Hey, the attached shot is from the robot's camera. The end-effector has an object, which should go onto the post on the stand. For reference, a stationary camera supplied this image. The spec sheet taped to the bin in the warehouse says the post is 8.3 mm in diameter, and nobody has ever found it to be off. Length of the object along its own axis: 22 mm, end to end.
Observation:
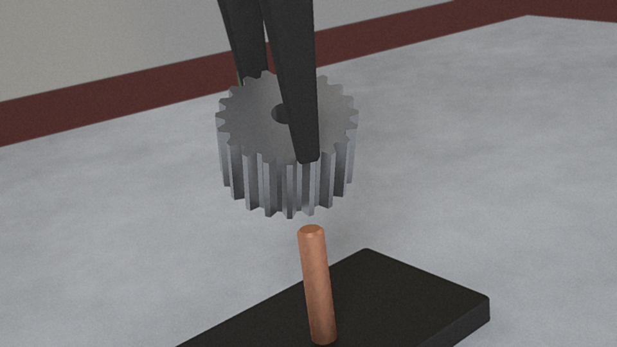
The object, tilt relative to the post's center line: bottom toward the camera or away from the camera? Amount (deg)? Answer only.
Away, 27°
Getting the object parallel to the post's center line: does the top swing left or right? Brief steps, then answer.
Bottom at (287, 167)
10 mm back along its center line: (287, 143)
If it were straight, that would be at (282, 135)
The difference has a component of 3.4 px right
At about 3.46 px/mm, that's 3.4 / 3.46 = 1.0 mm
Its top leans asin(1.0 / 10) = 6° that way, so its bottom points left
So: Left
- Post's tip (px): (309, 228)
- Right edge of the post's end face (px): (320, 227)
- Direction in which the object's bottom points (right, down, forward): [-0.02, 0.68, 0.73]
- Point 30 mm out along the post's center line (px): (297, 135)
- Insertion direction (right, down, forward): [0.12, 0.93, 0.35]
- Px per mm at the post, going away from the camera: 1.4
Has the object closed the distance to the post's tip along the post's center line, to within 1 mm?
No
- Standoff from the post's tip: 19.7 mm
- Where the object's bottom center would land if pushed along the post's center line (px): (295, 227)
